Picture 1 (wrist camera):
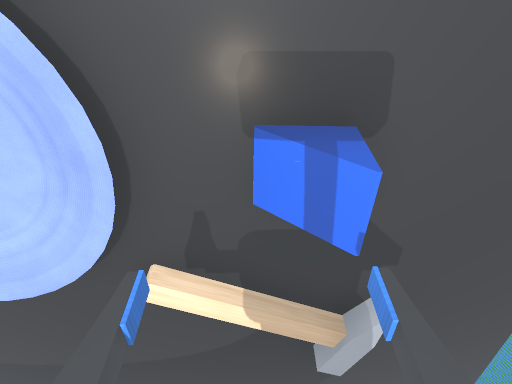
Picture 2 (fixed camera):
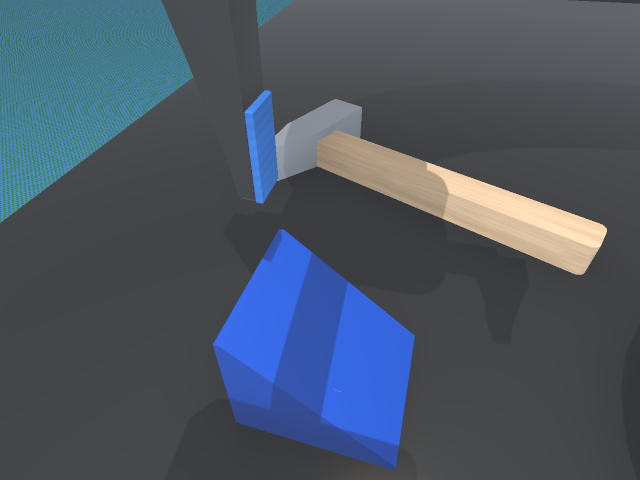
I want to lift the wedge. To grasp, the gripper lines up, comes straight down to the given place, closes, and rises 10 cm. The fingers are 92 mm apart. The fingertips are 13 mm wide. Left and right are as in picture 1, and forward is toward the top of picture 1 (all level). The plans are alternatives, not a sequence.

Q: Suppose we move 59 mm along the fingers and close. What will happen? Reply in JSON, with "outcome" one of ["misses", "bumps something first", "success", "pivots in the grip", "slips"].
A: {"outcome": "bumps something first"}

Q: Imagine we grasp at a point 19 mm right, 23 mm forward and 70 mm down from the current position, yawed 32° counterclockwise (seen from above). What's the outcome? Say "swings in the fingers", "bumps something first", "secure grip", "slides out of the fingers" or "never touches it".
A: slides out of the fingers

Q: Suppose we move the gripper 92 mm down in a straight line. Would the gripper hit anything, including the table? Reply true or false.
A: true

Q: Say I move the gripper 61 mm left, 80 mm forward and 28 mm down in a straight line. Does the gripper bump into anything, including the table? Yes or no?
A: No

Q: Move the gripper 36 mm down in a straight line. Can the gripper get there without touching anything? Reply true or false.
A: true
